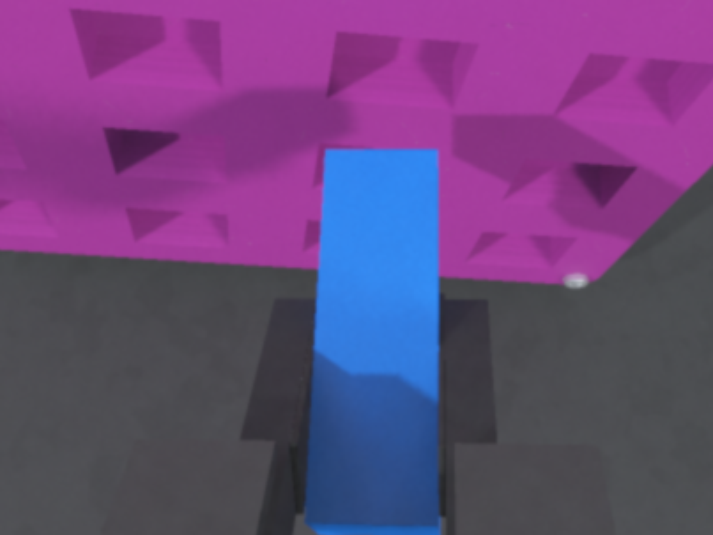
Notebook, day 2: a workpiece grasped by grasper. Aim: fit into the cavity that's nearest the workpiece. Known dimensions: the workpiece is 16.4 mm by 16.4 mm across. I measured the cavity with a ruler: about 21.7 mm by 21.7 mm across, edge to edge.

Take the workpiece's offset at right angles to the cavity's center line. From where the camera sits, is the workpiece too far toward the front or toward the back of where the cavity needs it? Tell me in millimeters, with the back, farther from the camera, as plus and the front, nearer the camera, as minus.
+1.6 mm
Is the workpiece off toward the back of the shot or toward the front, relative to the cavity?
Toward the back
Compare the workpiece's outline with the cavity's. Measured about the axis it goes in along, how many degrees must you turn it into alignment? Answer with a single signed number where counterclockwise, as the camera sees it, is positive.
-10 degrees
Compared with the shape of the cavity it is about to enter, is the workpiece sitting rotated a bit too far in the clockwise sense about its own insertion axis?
No
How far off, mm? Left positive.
1.8 mm
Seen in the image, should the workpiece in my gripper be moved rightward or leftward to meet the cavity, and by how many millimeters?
Rightward, 1.8 mm
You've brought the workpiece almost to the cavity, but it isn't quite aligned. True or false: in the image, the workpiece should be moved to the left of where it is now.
False
